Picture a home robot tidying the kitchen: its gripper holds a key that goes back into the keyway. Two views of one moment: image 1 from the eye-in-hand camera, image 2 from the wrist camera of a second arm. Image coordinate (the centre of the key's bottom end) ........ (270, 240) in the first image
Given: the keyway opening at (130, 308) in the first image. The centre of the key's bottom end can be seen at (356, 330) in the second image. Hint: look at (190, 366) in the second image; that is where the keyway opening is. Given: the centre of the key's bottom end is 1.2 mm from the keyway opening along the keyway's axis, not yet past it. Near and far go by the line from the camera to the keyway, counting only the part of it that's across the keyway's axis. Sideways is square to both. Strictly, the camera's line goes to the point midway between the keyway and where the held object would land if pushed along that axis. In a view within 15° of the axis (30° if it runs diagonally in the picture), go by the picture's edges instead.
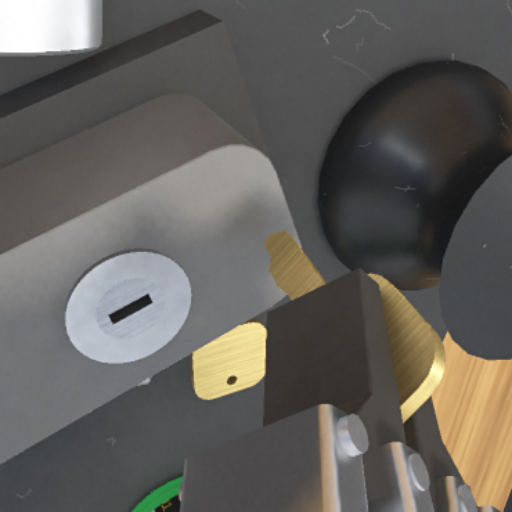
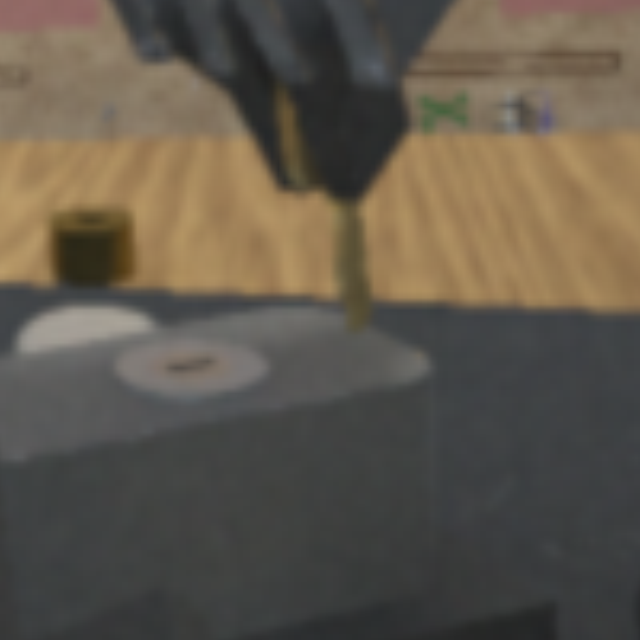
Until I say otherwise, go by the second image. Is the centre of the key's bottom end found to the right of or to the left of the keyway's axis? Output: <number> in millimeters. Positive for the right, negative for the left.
29.6
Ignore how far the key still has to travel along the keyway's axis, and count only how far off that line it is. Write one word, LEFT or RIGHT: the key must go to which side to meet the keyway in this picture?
LEFT
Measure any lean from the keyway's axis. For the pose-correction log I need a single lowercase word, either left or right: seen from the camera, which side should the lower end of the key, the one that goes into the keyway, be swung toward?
left
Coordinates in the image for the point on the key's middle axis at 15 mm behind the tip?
(348, 254)
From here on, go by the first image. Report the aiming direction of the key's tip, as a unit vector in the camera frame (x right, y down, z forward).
[-0.34, -0.35, 0.87]
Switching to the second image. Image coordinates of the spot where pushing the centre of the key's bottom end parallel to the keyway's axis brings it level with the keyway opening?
(357, 336)
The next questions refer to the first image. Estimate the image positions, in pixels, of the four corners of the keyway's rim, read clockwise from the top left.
(107, 315), (148, 293), (153, 302), (113, 324)
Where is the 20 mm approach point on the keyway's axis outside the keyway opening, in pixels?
(156, 365)
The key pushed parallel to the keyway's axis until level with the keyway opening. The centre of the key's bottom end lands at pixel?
(268, 238)
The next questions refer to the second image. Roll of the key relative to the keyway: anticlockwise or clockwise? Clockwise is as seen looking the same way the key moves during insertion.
anticlockwise
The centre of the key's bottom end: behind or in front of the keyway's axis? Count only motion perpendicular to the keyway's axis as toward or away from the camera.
behind
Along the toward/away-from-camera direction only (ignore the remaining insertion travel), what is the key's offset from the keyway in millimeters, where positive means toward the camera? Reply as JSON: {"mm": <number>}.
{"mm": -16.2}
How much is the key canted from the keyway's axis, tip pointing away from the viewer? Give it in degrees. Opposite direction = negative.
2
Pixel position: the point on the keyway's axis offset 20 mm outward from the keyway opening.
(186, 260)
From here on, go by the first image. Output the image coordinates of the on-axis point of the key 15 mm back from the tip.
(294, 275)
